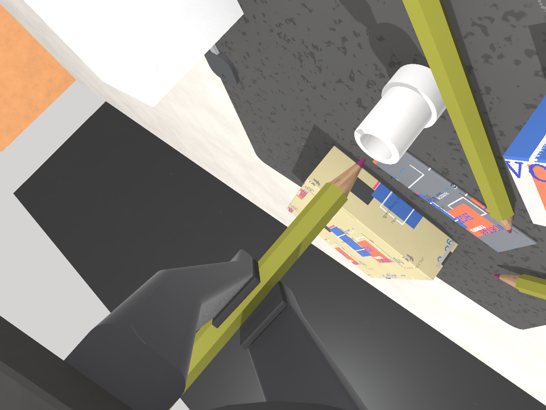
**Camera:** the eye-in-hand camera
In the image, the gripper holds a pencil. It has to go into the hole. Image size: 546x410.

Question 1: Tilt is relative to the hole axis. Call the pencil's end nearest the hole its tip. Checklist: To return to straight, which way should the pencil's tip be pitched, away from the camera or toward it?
The tip should be pitched 2.7° away from the camera.
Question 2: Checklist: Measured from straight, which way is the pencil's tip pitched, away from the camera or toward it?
The tip is pitched 2.7° toward the camera.
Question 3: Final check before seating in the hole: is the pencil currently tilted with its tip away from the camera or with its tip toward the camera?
It is tilted with its tip 2.7° toward the camera.
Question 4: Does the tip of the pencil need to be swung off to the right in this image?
No.
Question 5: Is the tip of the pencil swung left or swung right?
It's swung right.
